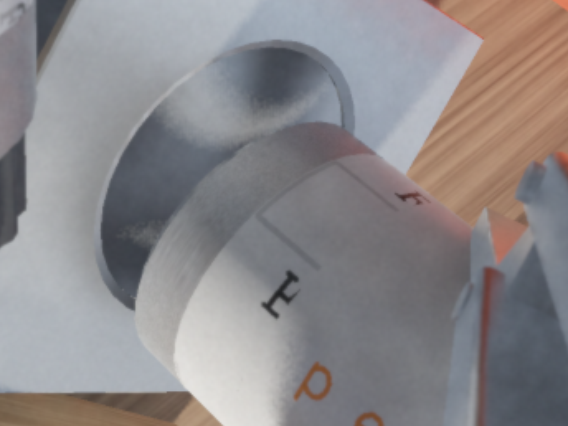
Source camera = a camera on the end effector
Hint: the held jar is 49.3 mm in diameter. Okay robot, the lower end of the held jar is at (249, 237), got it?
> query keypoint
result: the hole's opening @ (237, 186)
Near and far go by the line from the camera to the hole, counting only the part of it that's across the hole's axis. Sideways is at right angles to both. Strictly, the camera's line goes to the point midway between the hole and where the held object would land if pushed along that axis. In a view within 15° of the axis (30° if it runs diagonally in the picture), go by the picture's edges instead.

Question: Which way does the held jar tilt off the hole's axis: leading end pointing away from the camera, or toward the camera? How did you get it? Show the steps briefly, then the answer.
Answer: If it were straight, the held jar would be seen about 53° from end-on
It's seen about 61° from end-on
Its back end leans 61 - 53 = 8° away from the camera, so its leading end points toward the camera
=> Toward
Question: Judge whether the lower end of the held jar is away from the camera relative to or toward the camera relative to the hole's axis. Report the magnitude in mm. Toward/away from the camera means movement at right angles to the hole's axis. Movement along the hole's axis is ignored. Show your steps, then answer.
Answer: Leading end at (249, 237), hole at (237, 186)
Gap along the axis ≈ 6.9 mm
Pushed straight in, it lands at (224, 217)
Its miss has a component of 10.7 px away from the camera
Scale that way ≈ 3.68 px/mm
Offset = 10.7 / 3.68 = 2.9 mm
=> Away, 2.9 mm
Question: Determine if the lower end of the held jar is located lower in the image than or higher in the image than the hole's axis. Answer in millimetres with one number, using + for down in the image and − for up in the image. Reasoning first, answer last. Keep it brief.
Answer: Leading end at (249, 237), hole at (237, 186)
Gap along the axis ≈ 6.9 mm
Pushed straight in, it lands at (224, 217)
Its miss has a component of 32.2 px down in the image
Scale that way ≈ 5.85 px/mm
Offset = 32.2 / 5.85 = 5.5 mm
=> 5.5
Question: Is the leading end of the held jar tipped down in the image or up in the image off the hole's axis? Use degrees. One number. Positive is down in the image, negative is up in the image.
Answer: -2
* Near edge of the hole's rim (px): (153, 116)
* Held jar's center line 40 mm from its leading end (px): (419, 386)
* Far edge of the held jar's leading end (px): (296, 273)
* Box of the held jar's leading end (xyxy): [137, 125, 345, 343]
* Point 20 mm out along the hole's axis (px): (313, 246)
